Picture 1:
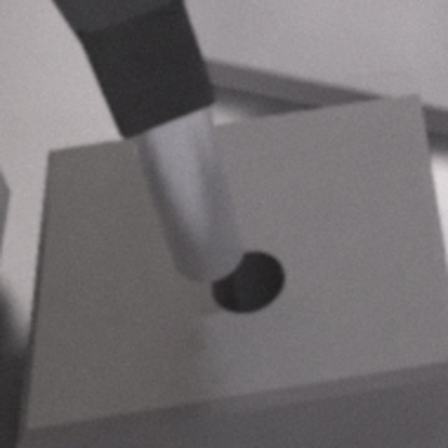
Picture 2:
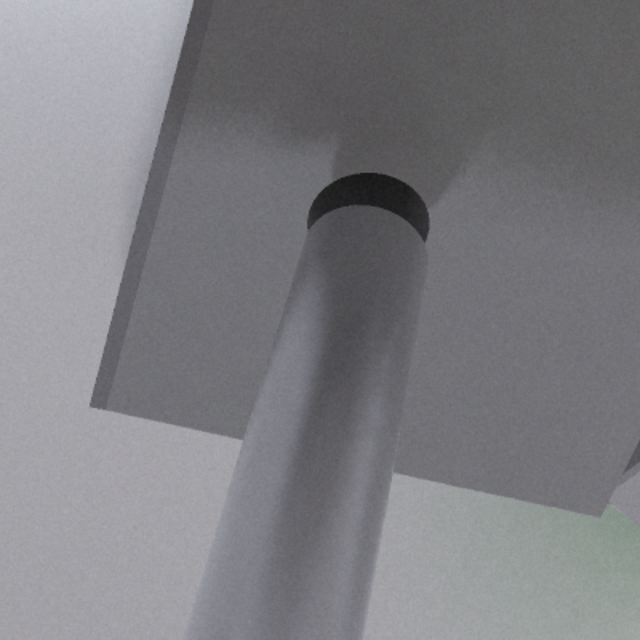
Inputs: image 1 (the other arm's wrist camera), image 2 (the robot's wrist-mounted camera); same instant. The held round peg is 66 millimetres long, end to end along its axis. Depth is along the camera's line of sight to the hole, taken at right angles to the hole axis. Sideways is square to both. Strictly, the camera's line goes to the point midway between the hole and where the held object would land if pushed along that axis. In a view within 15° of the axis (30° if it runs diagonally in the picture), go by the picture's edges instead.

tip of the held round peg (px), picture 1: [207, 249]
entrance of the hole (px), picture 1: [248, 281]
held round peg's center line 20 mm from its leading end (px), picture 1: [186, 177]
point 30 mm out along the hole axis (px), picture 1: [210, 157]
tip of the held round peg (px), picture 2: [365, 258]
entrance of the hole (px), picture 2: [368, 224]
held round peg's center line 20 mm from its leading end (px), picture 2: [327, 416]
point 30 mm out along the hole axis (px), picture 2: [368, 447]
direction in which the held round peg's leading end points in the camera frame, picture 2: [0.14, -0.47, 0.87]
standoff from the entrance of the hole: 11 mm
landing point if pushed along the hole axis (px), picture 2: [365, 186]
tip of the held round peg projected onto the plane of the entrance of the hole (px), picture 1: [222, 293]
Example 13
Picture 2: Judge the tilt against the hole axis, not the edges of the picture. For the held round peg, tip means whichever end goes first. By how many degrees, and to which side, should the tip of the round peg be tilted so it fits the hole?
8° to the left
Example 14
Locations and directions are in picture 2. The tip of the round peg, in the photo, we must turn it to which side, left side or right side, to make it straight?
left
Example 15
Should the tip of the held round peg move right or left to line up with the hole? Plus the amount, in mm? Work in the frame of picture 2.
0 mm
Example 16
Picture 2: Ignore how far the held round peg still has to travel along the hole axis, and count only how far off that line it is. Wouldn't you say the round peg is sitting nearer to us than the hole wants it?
Yes
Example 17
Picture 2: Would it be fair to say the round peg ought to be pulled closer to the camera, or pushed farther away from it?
pushed
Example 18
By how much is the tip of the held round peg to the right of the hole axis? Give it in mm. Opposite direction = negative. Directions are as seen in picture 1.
-4
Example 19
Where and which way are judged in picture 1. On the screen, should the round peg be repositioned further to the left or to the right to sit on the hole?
It should be repositioned further to the right.
